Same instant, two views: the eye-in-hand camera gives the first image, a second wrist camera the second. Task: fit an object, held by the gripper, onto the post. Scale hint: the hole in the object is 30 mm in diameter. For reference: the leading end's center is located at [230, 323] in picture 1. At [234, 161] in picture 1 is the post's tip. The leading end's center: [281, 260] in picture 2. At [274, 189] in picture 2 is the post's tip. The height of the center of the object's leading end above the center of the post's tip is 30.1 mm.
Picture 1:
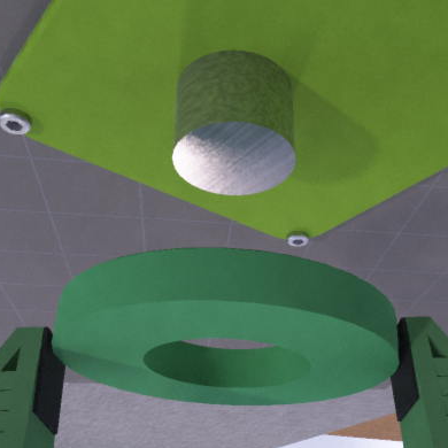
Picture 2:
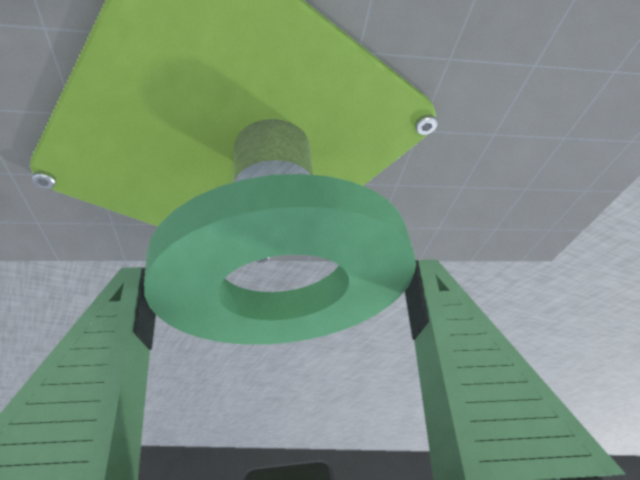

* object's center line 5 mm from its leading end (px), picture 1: [228, 349]
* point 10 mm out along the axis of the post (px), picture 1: [234, 206]
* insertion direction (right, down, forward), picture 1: [-0.02, -0.91, 0.40]
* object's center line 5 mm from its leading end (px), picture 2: [283, 278]
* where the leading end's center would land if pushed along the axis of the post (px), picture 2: [275, 168]
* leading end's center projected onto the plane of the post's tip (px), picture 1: [231, 186]

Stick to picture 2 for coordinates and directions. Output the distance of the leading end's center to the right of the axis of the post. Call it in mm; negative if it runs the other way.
1

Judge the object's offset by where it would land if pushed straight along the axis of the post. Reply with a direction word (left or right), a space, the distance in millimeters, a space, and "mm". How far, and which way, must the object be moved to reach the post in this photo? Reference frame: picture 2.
left 1 mm

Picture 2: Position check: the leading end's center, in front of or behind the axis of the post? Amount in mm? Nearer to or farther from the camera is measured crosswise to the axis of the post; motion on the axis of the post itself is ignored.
in front, 8 mm

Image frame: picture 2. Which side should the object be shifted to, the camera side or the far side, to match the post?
The far side, 8 mm.

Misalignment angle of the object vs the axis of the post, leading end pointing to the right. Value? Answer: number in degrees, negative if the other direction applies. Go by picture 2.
-2.7

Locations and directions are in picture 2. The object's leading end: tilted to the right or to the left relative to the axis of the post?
left

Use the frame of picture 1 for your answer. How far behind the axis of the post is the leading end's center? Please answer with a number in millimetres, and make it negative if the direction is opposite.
8

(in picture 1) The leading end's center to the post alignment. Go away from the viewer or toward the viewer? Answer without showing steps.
toward
